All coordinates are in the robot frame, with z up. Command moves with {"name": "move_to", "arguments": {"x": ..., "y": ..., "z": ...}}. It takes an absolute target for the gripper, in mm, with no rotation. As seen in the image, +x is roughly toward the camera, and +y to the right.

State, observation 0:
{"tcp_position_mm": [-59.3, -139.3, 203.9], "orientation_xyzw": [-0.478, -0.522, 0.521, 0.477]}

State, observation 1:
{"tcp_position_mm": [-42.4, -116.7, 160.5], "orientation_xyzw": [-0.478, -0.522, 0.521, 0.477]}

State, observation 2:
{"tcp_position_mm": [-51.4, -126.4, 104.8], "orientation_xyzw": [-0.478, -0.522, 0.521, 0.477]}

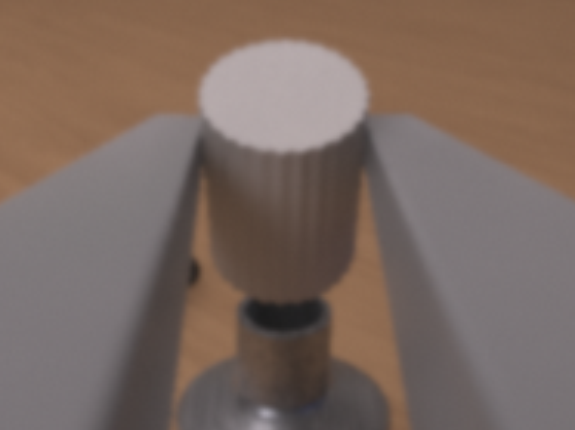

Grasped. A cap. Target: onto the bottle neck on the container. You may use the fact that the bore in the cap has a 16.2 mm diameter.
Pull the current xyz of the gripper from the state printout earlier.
[-51.4, -126.4, 104.8]
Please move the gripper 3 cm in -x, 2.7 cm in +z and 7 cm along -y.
{"name": "move_to", "arguments": {"x": -81.4, "y": -196.4, "z": 131.8}}
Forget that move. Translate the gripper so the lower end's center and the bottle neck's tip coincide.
{"name": "move_to", "arguments": {"x": -51.4, "y": -126.1, "z": 93.7}}
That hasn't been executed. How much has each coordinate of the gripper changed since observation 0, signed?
[7.9, 12.9, -99.1]
